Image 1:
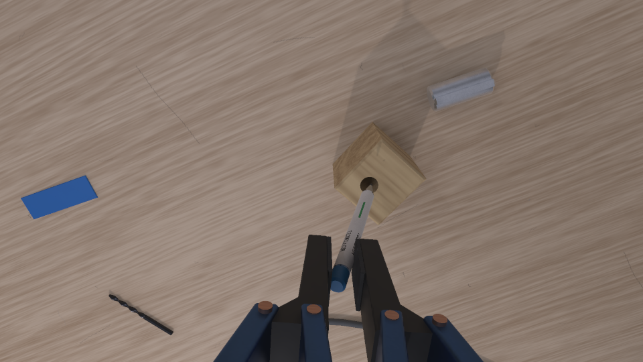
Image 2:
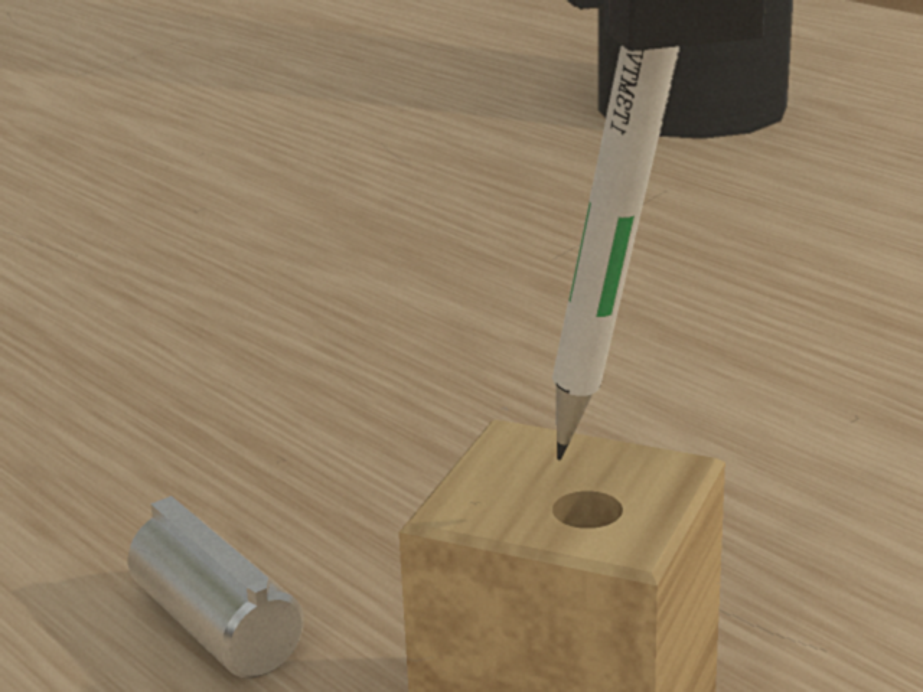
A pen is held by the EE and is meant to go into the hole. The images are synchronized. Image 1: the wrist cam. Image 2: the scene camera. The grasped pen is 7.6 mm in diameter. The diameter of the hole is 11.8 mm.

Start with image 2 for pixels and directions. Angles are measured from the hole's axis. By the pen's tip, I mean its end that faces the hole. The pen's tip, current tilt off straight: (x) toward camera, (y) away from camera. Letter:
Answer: y

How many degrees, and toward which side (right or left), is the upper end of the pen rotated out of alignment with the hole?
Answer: 10° to the right

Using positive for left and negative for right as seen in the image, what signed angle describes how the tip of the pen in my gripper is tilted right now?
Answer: 10°

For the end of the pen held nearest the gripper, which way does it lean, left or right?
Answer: right

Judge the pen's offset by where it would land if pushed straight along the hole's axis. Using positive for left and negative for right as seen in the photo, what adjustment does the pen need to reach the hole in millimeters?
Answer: -4.6 mm

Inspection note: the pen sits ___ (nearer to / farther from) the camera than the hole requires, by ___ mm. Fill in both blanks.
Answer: Nearer to, 1.7 mm

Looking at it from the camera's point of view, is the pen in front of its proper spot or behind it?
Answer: front

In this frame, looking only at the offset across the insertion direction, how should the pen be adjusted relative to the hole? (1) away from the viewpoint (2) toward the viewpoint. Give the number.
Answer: 1
